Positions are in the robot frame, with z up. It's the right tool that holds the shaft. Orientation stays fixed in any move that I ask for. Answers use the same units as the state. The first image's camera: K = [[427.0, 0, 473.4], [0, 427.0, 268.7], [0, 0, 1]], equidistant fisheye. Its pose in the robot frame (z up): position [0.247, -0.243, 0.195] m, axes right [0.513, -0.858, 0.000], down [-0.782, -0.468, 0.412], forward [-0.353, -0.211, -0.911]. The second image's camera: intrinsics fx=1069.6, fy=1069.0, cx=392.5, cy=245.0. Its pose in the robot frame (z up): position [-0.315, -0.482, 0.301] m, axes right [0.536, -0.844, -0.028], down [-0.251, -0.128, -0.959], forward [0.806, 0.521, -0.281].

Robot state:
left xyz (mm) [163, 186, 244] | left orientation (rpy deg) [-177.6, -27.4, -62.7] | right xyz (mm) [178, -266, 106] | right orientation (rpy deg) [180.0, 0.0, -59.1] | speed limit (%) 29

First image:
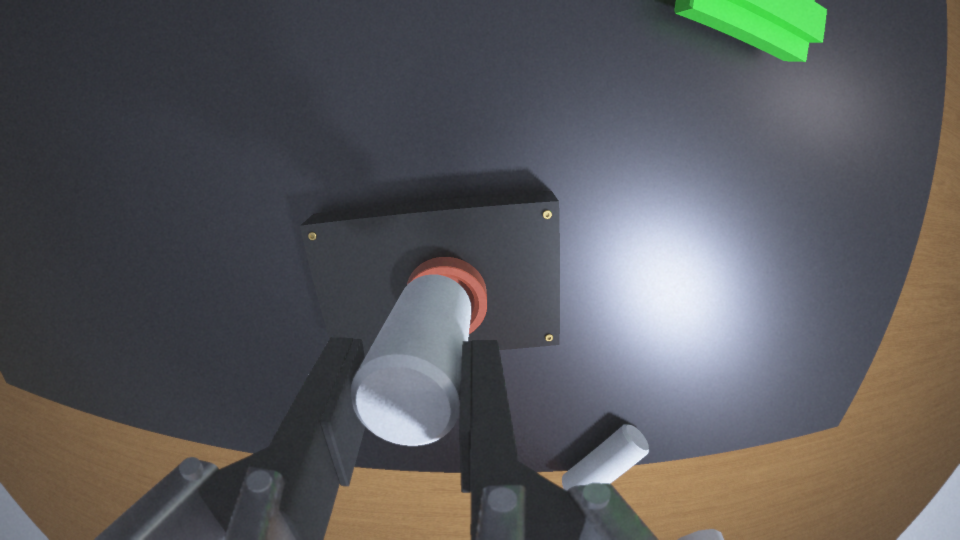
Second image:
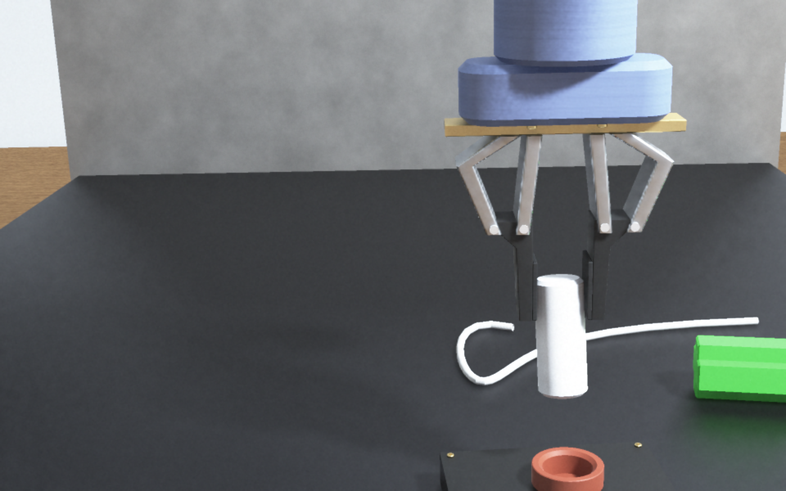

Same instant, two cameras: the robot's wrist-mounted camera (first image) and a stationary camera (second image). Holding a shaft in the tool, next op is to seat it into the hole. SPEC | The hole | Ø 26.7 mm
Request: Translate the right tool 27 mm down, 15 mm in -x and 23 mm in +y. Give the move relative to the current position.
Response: [-15, 23, -27]
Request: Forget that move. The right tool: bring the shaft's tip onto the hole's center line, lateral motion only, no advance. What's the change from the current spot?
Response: [-15, -10, 0]
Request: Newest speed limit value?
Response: 29%
